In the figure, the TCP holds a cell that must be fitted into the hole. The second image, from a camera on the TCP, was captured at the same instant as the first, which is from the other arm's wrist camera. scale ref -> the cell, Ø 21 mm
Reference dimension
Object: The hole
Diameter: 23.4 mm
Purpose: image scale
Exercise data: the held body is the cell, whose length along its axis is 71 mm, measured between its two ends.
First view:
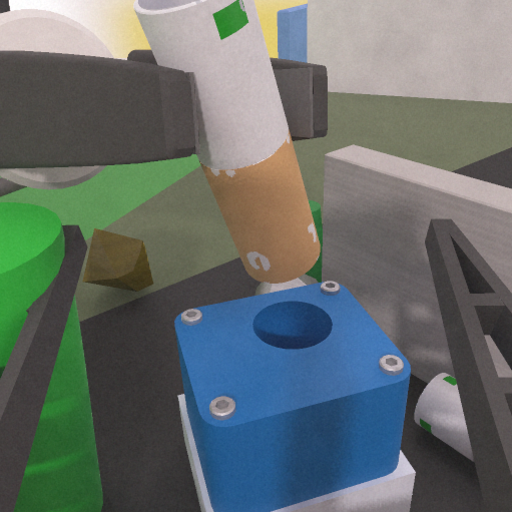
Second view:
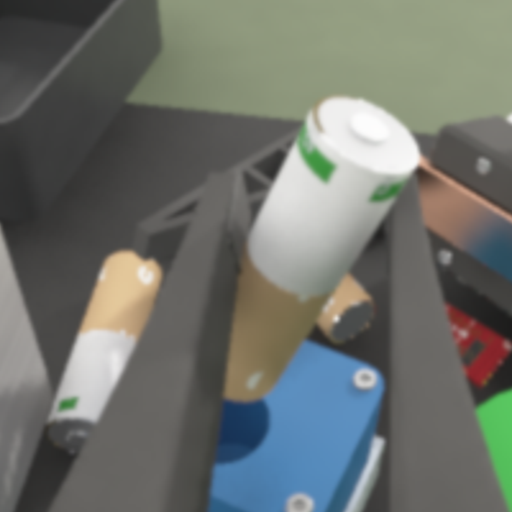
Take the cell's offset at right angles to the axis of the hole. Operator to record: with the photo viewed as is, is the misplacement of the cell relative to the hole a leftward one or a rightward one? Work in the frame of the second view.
Rightward
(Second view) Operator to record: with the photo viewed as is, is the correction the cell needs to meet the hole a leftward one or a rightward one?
Leftward
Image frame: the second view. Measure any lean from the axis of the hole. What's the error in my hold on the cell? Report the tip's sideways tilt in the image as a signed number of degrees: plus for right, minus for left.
-20°
